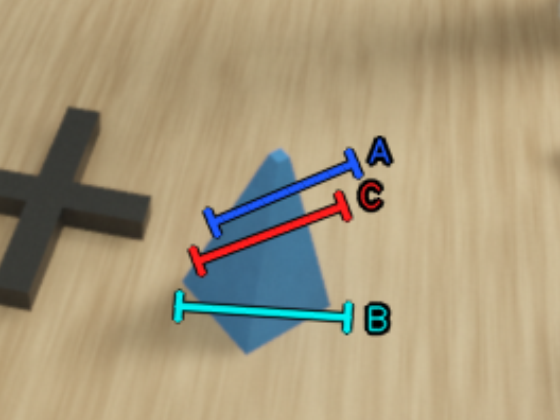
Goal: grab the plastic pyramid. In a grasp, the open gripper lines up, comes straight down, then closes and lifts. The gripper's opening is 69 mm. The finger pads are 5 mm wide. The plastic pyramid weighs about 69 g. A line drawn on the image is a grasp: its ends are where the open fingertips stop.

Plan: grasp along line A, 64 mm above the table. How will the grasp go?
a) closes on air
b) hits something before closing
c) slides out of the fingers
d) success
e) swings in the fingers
d
